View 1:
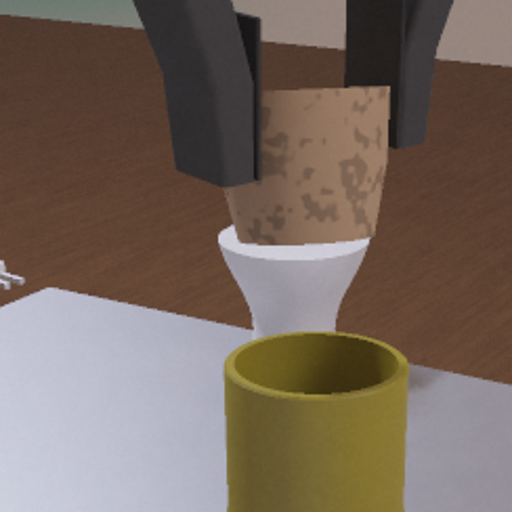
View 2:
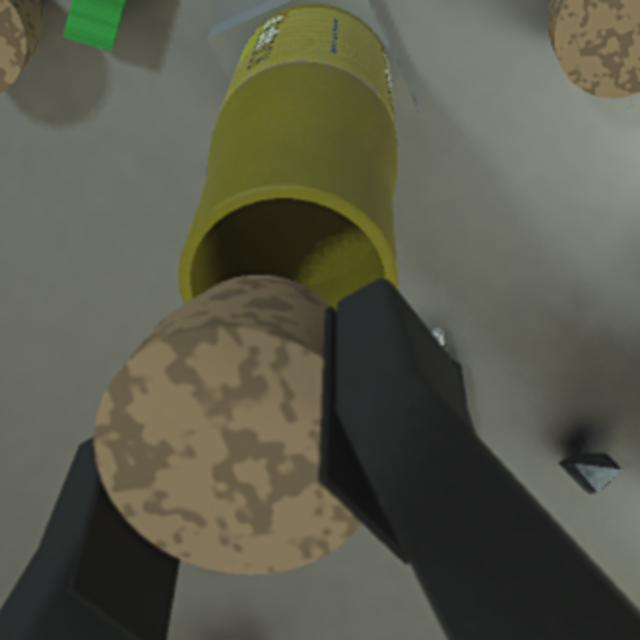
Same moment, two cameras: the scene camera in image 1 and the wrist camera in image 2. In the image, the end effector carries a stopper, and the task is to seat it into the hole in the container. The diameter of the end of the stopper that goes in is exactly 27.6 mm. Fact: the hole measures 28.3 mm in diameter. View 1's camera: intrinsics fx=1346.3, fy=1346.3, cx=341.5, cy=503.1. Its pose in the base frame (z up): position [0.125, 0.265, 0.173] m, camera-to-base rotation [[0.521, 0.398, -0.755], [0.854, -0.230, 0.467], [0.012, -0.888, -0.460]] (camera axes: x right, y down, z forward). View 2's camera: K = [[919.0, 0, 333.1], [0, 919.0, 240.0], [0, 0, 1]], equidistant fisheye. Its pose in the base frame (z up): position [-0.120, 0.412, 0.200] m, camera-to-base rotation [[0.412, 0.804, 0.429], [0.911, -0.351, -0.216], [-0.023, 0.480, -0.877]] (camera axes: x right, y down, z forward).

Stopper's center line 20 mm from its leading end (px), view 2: (239, 443)
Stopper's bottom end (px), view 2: (263, 361)

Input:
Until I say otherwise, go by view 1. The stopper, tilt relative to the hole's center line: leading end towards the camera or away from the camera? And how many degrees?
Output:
Towards, 11 degrees

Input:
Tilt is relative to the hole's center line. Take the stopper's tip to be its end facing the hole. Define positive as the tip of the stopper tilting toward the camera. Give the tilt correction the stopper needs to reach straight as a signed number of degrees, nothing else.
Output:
-11
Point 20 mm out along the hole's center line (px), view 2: (276, 370)

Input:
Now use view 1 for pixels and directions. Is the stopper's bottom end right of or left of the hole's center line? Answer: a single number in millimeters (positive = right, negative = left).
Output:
-1.8
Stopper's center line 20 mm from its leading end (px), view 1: (300, 112)
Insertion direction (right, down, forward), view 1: [-0.01, 0.89, 0.46]
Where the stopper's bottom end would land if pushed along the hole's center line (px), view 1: (306, 358)
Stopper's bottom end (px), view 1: (306, 237)
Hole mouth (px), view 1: (316, 362)
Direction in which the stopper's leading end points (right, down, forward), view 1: [0.04, 0.96, 0.29]
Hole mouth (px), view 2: (287, 286)
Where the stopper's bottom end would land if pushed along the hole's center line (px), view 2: (276, 273)
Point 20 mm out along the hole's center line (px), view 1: (316, 248)

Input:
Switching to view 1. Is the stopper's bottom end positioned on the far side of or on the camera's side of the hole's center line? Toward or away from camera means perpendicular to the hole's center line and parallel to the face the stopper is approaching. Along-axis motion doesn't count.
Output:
Far side

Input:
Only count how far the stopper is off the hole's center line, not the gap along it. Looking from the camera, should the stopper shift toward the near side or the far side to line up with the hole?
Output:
Near side

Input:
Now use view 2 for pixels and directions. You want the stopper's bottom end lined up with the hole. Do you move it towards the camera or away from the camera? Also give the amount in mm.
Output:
Away, 2.0 mm

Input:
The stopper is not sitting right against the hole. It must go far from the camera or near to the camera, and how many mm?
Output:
Far from the camera, by 2.0 mm.
